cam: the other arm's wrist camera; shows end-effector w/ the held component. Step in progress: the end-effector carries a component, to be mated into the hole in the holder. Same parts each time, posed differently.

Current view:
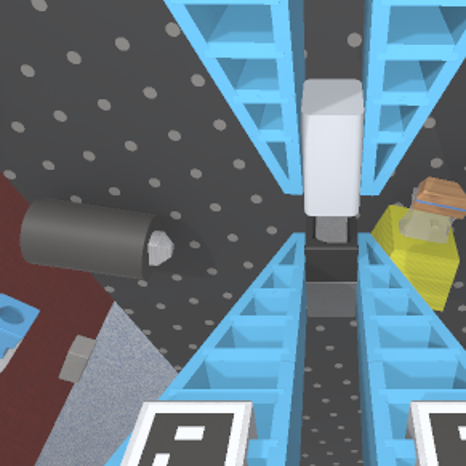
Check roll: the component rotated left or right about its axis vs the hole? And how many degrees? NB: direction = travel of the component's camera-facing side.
0°
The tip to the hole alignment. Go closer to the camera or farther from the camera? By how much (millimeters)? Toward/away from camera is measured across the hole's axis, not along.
1.4 mm farther
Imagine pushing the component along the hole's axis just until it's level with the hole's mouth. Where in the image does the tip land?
x=331, y=232

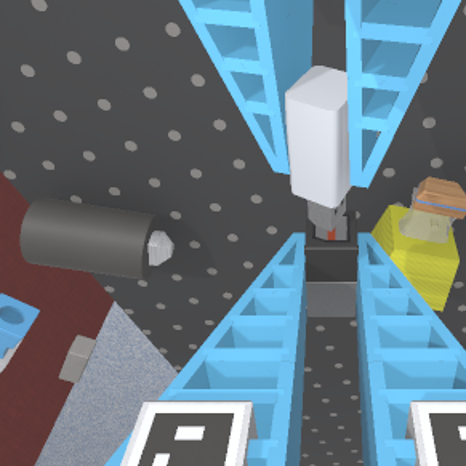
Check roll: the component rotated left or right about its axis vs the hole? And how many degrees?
27° left
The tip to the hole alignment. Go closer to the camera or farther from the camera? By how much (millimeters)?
2.7 mm closer
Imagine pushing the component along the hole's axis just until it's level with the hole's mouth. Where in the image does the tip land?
x=326, y=220

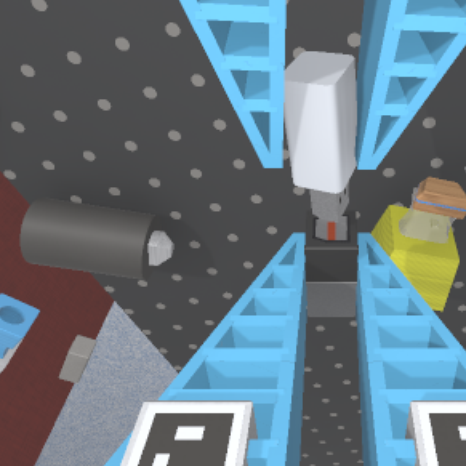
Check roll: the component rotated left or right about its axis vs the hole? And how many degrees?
21° left
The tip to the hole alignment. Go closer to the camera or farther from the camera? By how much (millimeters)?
2.1 mm closer
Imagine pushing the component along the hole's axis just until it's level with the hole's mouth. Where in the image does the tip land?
x=330, y=222

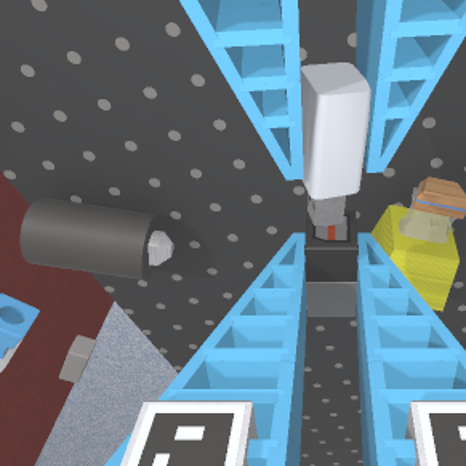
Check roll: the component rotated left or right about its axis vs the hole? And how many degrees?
20° right
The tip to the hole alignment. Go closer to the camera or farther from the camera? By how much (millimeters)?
3.3 mm closer
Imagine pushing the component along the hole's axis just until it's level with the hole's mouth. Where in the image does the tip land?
x=324, y=219

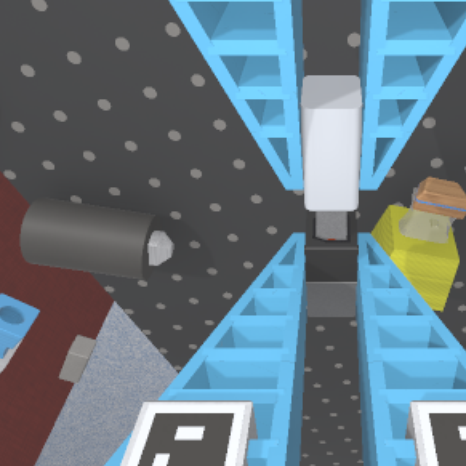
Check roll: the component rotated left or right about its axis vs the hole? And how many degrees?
0°
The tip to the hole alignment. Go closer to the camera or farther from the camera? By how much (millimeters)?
0.0 mm
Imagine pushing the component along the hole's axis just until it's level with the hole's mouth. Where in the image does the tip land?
x=331, y=228
